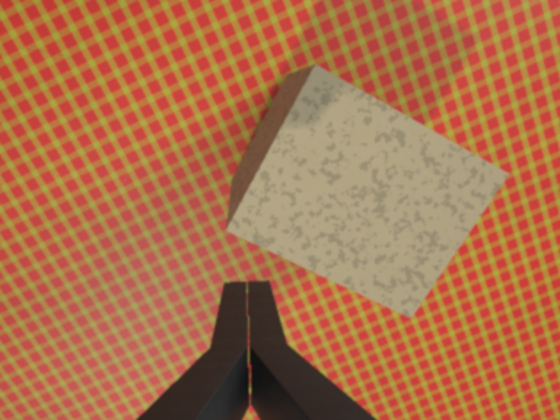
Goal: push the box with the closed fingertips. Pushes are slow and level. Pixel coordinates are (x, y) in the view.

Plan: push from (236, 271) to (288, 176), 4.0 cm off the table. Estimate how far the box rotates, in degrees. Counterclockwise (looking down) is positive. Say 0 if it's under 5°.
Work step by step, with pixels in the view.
In the view, it goes mostly up.
The center of mass is at (339, 178).
The push's line passes left of the center of mass.
Pushing up, left of the center of mass, turns it clockwise.
Answer: -11
